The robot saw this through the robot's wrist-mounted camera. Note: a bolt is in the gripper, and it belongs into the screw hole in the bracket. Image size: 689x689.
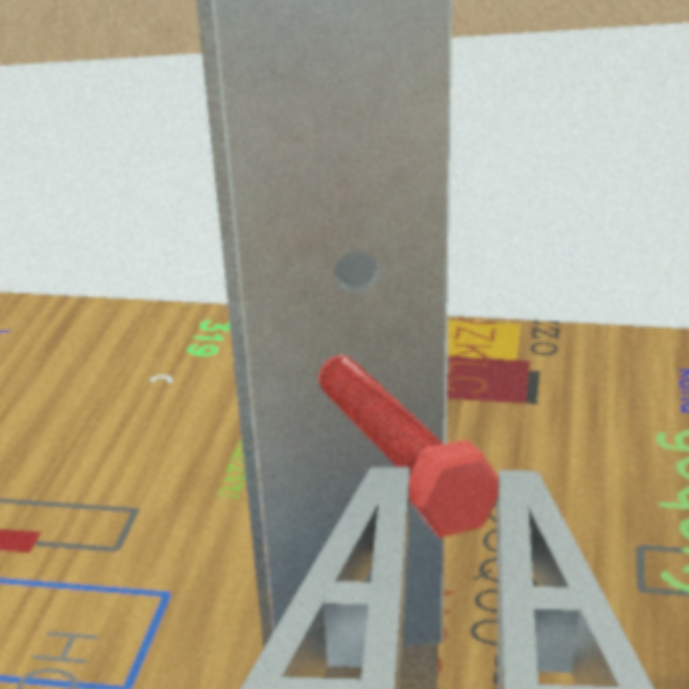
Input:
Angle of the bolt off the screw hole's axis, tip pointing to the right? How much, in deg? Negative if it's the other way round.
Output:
-17
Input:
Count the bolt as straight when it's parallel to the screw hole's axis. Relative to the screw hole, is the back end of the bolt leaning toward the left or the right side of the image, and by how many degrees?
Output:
Toward the right side, 17 degrees
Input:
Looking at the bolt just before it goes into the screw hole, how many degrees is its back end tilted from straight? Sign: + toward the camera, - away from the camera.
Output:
+7°
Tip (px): (338, 375)
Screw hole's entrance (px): (356, 271)
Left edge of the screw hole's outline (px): (335, 275)
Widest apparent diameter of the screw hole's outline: 44 px
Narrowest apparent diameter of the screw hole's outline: 40 px
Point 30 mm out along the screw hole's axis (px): (381, 392)
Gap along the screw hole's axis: 25 mm
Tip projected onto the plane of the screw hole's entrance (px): (322, 275)
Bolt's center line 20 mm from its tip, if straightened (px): (354, 475)
